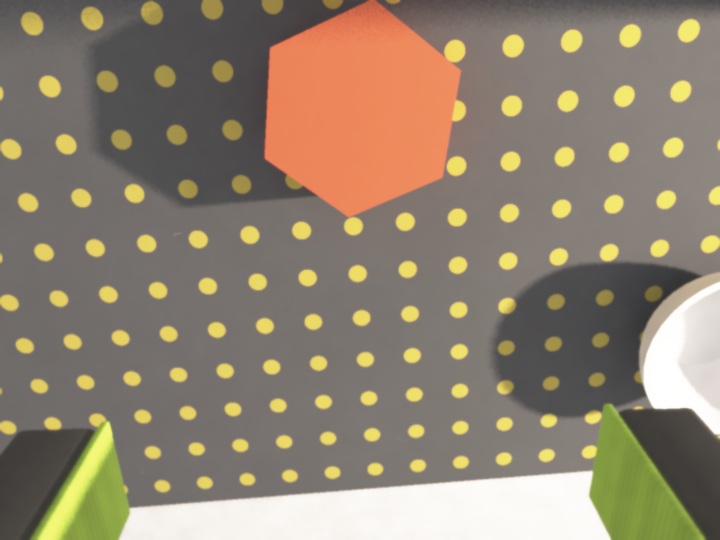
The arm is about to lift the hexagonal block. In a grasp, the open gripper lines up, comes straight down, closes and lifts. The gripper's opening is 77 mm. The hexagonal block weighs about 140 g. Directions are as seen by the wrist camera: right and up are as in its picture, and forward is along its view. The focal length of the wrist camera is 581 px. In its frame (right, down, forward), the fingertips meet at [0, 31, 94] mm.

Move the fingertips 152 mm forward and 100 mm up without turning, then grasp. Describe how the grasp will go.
It's held firmly, and lifts cleanly.
